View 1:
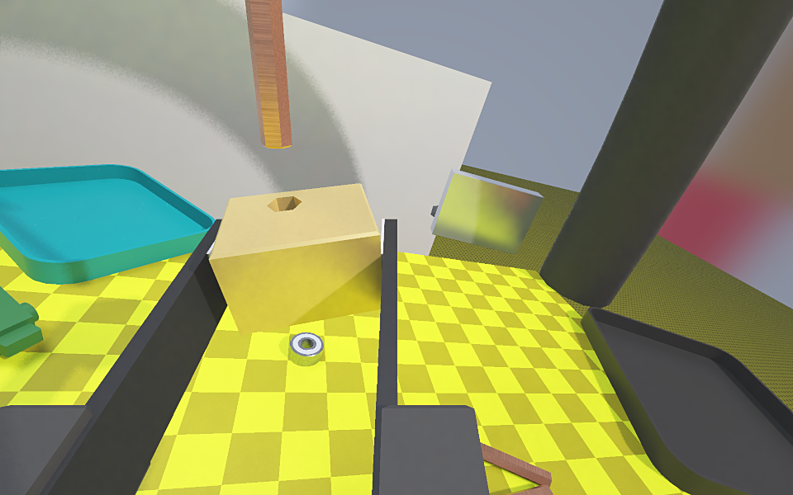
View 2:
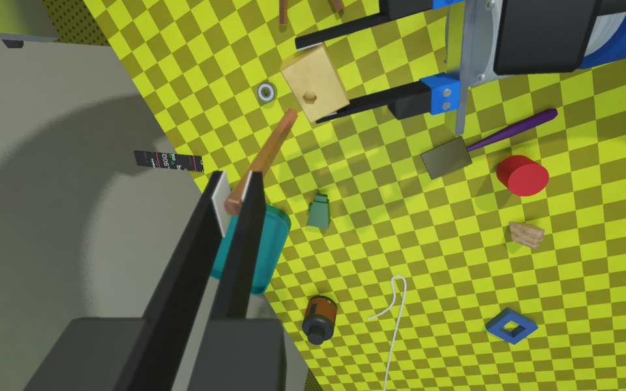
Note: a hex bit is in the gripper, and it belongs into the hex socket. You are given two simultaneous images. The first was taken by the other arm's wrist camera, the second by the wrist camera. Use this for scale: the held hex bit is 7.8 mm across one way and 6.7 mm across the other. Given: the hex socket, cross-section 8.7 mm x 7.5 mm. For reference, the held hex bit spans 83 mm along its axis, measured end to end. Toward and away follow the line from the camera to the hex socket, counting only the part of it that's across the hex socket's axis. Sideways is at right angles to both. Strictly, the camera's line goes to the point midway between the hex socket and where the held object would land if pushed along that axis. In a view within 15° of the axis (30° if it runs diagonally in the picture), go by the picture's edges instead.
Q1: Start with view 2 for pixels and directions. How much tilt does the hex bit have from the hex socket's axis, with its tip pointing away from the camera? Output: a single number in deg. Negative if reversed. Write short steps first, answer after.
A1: Tip at (291, 114)
50 mm back along its center line: (264, 158)
If it were straight, that would be at (285, 162)
The difference has a component of 1.5 px closer to the camera
At about 2.03 px/mm, that's 1.5 / 2.03 = 0.7 mm
Its back end leans asin(0.7 / 50) = 1° that way, so its tip points farther from the camera
Answer: 1
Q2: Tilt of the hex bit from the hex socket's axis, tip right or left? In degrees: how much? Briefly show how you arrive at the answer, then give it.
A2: Tip at (291, 114)
50 mm back along its center line: (264, 158)
If it were straight, that would be at (285, 162)
The difference has a component of 20.8 px left
At about 2.41 px/mm, that's 20.8 / 2.41 = 8.6 mm
Its back end leans asin(8.6 / 50) = 10° that way, so its tip points right
Answer: right, 10 degrees
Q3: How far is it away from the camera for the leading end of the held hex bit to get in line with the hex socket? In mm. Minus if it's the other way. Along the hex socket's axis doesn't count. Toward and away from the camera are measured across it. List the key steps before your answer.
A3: View 2: tip at (291, 114), hex socket at (309, 97)
View 1: tip at (276, 146), hex socket at (284, 203)
Let g be the gap along the axis, d the offset away from view 2's camera, and s the offset to the right in view 2
s ≈ -9.4 mm
In view 2 it looks 8.9 mm out along the axis: 0.34 g + 0.94 d + 0.08 s = 8.9
In view 1 it looks 14.7 mm out along the axis: 0.9 g + 0.29 d - 0.34 s = 14.7
Solving: g = 10.7 mm, d = 6.4 mm
Answer: -6.4
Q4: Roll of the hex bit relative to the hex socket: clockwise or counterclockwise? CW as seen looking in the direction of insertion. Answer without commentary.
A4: clockwise
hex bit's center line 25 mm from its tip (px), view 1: (266, 33)
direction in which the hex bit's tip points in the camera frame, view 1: [-0.06, 0.89, 0.45]
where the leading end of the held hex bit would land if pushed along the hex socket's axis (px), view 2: (292, 106)
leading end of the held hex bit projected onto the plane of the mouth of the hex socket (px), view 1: (285, 184)
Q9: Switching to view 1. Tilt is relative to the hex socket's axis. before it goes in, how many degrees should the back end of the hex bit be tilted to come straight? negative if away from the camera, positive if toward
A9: +7°
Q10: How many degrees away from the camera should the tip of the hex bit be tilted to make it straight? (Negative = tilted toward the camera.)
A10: 7°
